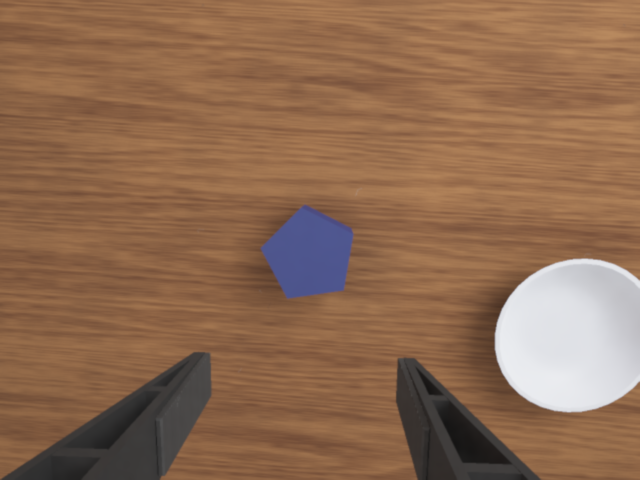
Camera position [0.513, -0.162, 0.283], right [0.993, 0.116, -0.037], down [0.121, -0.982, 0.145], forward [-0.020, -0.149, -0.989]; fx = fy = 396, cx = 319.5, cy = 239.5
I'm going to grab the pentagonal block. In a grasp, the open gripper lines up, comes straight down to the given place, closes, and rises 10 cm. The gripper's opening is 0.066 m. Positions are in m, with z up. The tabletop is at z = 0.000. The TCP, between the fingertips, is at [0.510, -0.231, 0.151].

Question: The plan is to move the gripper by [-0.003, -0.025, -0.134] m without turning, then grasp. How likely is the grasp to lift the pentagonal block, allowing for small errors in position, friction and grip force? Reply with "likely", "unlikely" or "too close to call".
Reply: unlikely

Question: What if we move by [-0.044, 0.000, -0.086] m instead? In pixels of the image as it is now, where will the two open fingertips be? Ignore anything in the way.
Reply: [182, 292] and [296, 294]
